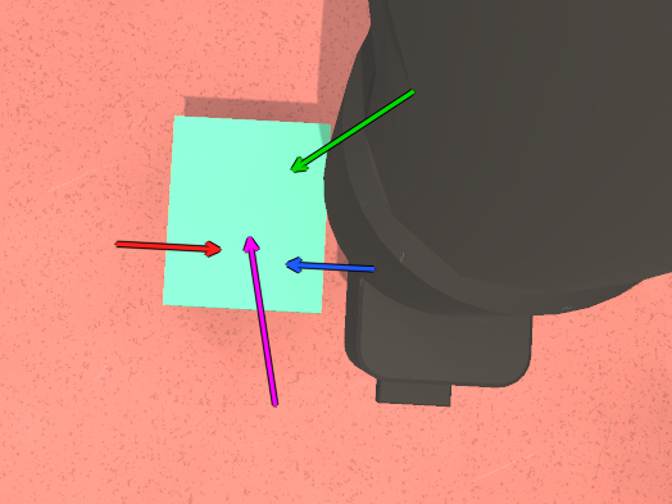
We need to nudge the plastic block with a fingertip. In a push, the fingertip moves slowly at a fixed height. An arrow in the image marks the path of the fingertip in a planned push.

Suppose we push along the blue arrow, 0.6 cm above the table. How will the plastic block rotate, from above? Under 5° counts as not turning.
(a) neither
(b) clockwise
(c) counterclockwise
b
